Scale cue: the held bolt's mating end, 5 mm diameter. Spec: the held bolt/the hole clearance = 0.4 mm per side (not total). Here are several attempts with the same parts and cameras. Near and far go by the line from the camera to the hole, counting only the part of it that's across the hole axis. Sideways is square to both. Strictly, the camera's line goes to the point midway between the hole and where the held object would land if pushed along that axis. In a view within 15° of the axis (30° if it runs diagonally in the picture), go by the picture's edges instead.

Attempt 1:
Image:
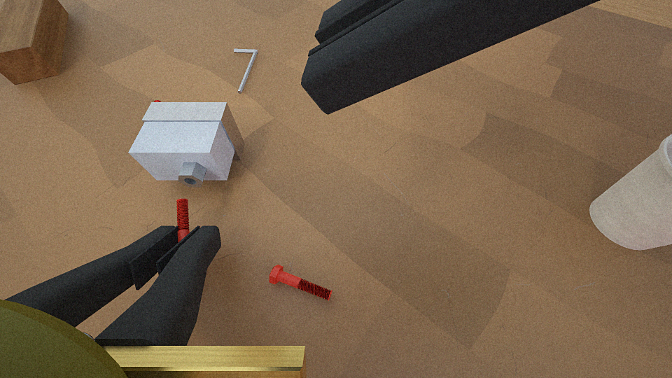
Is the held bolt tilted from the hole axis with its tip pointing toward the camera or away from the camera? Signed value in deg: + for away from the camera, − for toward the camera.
-4
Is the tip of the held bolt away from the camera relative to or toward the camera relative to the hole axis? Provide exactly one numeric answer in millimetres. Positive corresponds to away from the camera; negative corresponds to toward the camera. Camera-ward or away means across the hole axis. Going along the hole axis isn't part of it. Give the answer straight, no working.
-1
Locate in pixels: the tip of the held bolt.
(182, 200)
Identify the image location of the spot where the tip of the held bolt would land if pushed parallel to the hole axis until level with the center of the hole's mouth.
(189, 179)
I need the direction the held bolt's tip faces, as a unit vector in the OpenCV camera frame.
[-0.22, -0.92, 0.31]

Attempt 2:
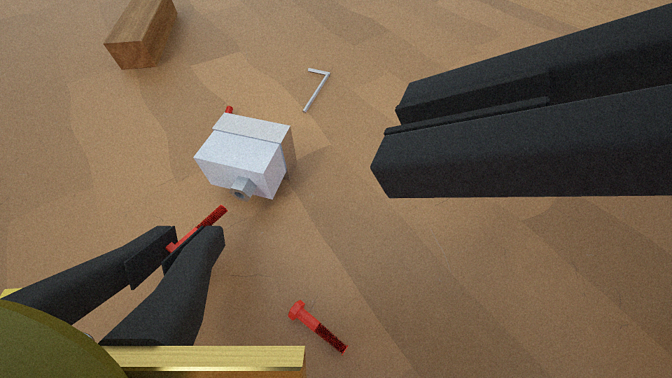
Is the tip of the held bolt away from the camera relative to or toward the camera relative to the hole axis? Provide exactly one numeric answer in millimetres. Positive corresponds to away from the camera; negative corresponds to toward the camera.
-2
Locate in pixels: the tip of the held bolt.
(224, 207)
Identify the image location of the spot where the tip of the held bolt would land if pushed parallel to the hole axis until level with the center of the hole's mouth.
(234, 190)
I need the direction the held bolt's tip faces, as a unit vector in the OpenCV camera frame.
[0.56, -0.65, 0.51]

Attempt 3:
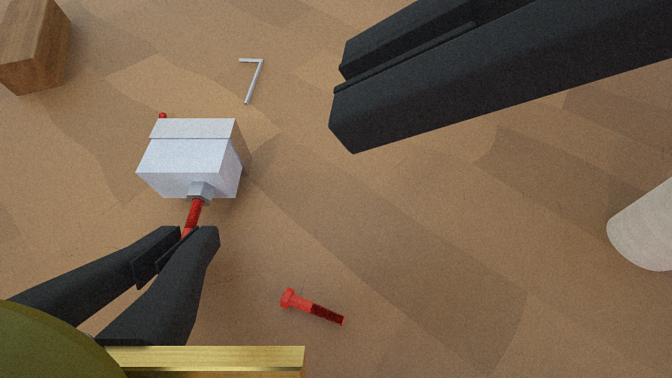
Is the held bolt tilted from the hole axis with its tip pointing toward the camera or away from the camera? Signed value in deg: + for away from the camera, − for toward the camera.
0
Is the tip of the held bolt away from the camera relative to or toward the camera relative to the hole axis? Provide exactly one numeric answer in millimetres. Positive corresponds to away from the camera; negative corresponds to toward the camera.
0
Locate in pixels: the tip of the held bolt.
(198, 201)
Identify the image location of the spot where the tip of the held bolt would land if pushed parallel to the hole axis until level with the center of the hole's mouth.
(198, 201)
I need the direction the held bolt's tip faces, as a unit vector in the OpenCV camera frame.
[0.00, -0.85, 0.53]

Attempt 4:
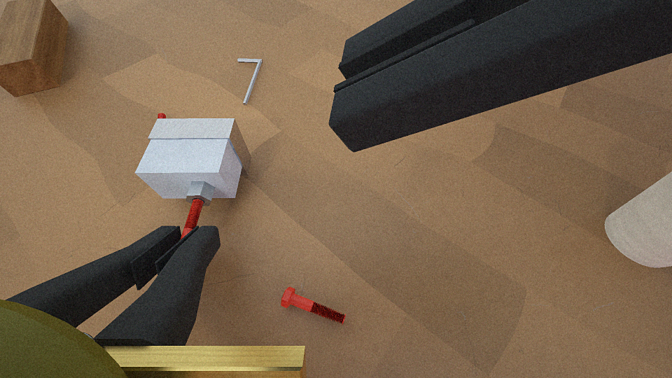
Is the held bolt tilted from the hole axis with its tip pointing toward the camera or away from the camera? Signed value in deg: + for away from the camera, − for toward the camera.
0
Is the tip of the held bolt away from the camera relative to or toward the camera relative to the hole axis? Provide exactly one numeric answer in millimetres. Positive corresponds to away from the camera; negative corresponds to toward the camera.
0
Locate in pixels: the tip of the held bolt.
(198, 201)
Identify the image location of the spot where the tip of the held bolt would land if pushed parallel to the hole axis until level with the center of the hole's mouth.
(198, 201)
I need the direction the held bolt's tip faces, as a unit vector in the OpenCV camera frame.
[0.00, -0.85, 0.53]

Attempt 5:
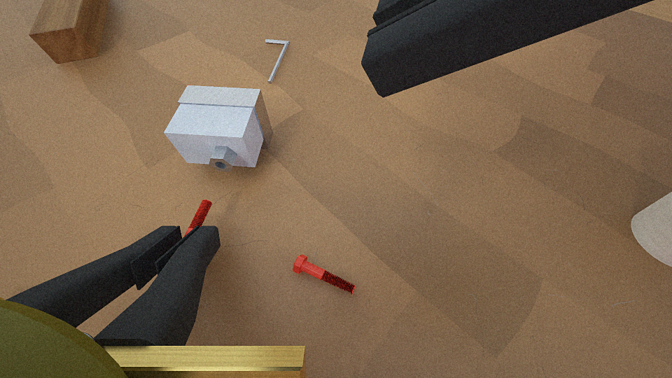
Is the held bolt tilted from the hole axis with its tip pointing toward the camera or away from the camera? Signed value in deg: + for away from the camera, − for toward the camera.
-3
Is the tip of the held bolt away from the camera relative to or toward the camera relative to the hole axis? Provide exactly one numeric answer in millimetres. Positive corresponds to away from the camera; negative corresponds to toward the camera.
7
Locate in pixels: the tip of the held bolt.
(207, 201)
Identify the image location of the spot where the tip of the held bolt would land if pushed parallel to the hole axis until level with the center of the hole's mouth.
(219, 171)
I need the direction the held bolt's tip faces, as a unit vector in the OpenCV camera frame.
[0.17, -0.84, 0.52]

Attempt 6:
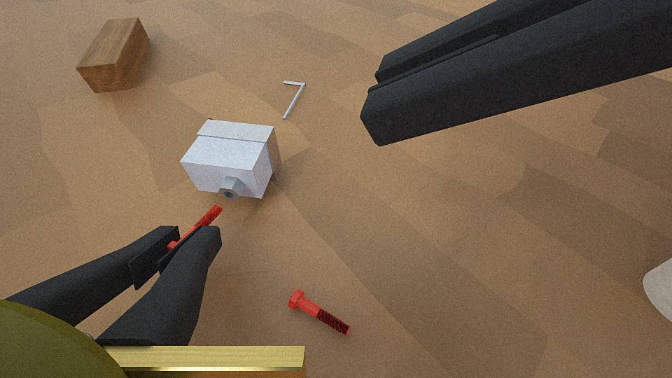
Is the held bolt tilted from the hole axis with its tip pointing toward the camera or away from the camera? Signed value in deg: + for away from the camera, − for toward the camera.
2
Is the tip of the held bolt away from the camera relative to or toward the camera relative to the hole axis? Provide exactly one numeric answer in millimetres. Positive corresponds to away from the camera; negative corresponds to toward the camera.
0
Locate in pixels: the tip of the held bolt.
(218, 207)
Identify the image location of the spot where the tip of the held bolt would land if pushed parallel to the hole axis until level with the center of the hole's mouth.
(226, 193)
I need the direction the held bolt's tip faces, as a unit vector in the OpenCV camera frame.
[0.34, -0.62, 0.71]

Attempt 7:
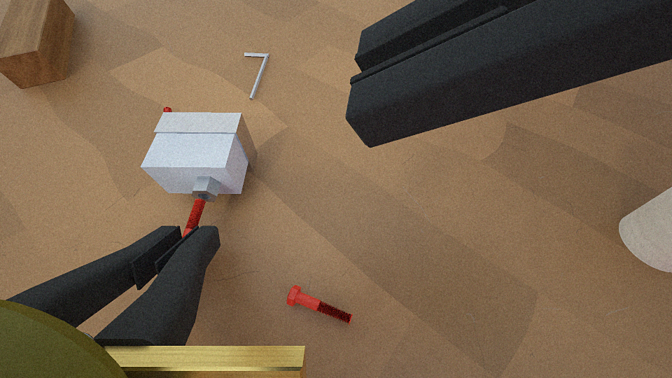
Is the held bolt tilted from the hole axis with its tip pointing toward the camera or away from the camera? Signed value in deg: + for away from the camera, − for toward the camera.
-3
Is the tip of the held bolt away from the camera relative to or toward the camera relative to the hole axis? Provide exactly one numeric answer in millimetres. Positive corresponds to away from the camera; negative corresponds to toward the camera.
3
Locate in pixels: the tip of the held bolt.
(200, 200)
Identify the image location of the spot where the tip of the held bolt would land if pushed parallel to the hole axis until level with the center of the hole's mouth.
(201, 198)
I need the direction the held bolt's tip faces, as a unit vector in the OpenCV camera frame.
[0.05, -0.87, 0.49]
